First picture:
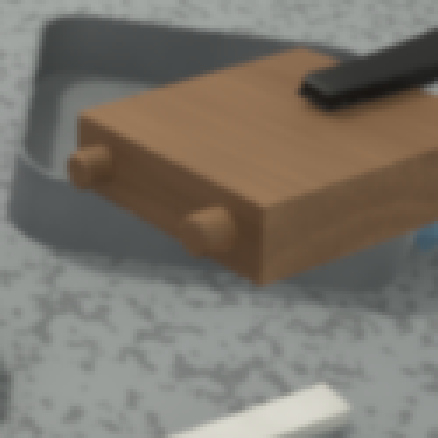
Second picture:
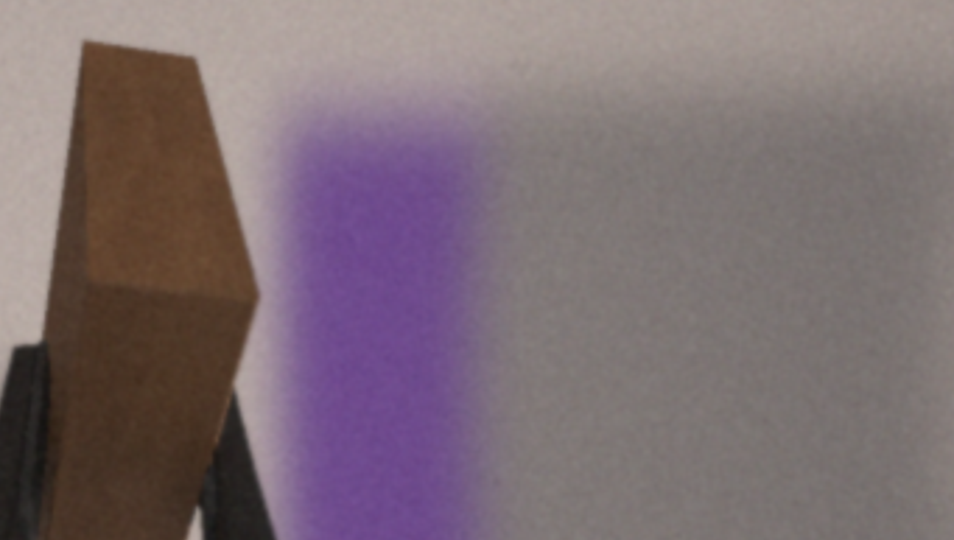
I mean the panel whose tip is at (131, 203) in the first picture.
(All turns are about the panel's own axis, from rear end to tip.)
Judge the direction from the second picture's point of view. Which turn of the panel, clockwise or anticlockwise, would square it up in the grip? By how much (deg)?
Anticlockwise, 10.6 degrees
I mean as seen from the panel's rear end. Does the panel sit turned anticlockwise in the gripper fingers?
No
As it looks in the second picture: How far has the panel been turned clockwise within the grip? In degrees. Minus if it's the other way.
10.6
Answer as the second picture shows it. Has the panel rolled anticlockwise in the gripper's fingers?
No
